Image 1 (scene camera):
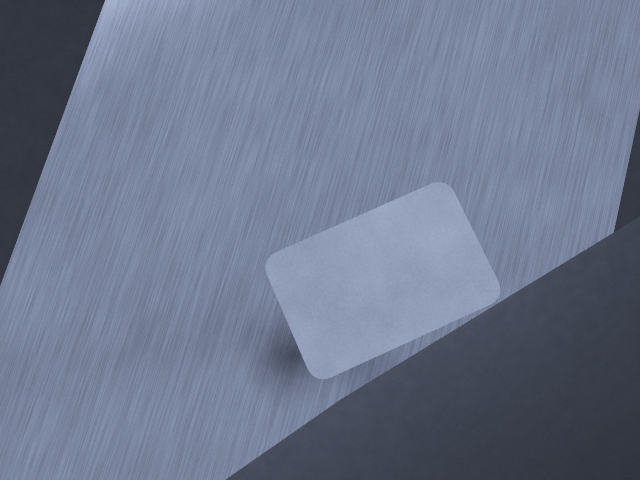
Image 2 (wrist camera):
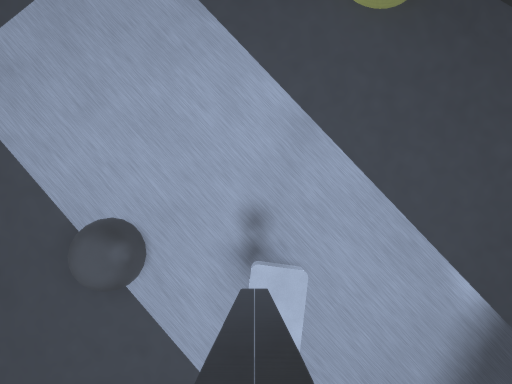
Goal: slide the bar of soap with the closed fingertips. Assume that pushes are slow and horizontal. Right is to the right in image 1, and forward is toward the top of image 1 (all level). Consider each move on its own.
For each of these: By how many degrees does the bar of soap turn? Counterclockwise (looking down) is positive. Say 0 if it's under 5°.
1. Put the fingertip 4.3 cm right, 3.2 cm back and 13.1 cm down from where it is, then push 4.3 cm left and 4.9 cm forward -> -25
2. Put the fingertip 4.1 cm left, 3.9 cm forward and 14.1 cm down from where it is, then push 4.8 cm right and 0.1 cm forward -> 0
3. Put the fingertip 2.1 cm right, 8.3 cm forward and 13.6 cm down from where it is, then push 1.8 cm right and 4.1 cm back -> -29
